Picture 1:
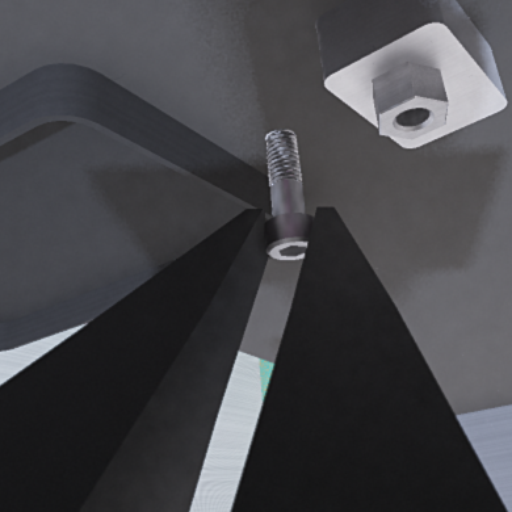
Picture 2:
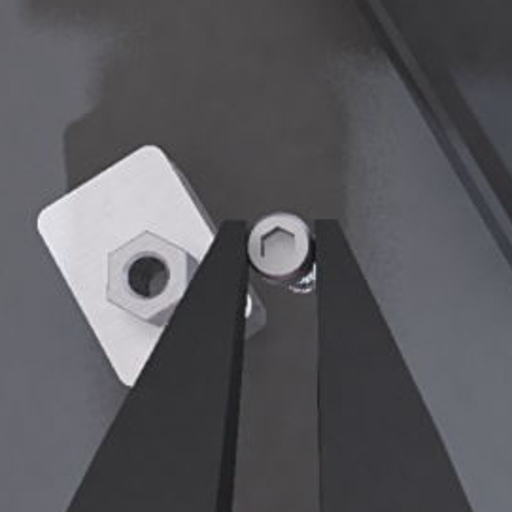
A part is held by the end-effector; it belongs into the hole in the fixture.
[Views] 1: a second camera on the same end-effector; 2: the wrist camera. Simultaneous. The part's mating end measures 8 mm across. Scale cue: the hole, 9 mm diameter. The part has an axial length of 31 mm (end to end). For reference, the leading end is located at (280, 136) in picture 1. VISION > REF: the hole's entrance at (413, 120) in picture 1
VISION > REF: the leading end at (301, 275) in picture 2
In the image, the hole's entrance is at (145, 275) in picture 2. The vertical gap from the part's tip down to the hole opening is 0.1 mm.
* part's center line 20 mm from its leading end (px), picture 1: (288, 207)
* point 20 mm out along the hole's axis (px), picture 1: (428, 188)
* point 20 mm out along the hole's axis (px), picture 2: (115, 257)
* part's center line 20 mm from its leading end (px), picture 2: (287, 257)
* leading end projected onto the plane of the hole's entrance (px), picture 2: (301, 275)
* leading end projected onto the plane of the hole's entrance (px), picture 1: (280, 136)
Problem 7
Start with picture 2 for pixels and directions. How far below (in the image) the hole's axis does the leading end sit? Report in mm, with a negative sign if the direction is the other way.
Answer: 0.8
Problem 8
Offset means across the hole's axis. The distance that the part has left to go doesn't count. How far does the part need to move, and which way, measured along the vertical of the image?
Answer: 0.8 mm toward the top
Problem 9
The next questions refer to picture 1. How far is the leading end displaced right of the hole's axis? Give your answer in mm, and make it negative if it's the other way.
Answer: -33.9
